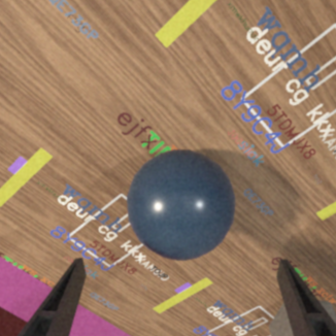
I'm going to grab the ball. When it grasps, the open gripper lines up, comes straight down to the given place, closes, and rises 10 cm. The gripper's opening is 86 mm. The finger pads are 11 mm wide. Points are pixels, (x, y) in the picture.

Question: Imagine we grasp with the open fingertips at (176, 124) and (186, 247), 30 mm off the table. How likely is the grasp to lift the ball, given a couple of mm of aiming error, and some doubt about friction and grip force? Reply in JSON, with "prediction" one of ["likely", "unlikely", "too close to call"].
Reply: {"prediction": "likely"}
